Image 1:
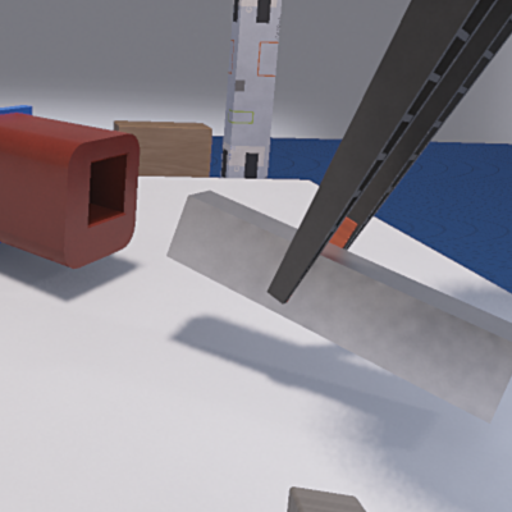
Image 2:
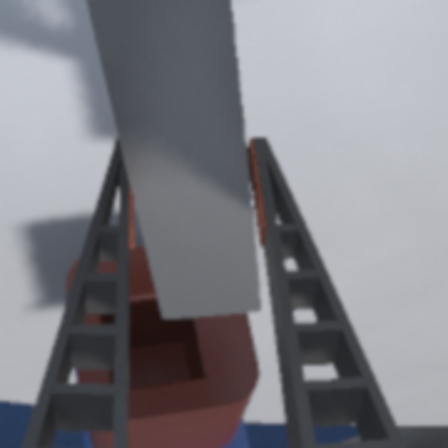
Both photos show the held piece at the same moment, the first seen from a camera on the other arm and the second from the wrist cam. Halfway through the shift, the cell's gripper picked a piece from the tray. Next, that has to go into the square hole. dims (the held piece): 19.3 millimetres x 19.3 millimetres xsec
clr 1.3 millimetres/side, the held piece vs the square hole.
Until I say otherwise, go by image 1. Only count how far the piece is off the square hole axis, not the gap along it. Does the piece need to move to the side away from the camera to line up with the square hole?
Yes
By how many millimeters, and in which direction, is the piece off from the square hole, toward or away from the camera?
11.0 mm toward the camera
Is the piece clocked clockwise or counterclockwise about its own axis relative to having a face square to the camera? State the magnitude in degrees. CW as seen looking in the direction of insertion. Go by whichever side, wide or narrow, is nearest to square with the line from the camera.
Counterclockwise, 15°
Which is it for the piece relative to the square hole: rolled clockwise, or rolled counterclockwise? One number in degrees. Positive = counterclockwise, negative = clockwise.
-9
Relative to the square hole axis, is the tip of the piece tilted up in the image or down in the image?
Up
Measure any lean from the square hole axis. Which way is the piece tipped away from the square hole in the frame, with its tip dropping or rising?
rising
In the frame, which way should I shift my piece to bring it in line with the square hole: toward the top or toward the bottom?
top
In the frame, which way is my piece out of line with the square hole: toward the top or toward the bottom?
bottom
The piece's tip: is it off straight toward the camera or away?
Toward, by 11°.
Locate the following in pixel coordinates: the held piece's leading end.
(188, 221)
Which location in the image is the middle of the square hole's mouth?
(109, 189)
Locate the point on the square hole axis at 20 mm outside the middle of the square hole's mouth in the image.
(158, 201)
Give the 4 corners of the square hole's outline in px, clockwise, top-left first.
(91, 163), (128, 154), (125, 213), (88, 226)
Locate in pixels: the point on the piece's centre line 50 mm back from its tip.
(363, 305)
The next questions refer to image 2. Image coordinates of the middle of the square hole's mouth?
(151, 340)
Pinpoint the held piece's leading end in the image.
(210, 275)
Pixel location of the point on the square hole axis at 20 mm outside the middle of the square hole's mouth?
(152, 312)
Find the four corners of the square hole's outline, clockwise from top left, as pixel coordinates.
(98, 303), (189, 291), (205, 376), (111, 390)
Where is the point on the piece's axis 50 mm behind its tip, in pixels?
(182, 103)
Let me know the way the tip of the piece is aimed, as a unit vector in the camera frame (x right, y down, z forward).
[0.15, 0.77, 0.62]
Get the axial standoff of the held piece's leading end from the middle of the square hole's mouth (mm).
37.5 mm
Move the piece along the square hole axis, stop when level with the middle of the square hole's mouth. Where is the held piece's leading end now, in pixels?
(200, 333)
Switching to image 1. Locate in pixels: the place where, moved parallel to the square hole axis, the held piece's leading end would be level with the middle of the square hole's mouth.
(89, 194)
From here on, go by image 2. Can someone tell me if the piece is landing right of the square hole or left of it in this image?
It's landing right of it.
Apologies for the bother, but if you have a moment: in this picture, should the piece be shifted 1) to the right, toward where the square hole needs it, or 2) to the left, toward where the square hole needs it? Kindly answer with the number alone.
2
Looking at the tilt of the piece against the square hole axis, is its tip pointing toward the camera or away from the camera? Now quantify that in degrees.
Toward, 11°
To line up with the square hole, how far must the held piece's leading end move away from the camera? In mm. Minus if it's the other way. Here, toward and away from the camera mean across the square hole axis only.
-3.0
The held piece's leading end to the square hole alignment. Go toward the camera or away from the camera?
Toward
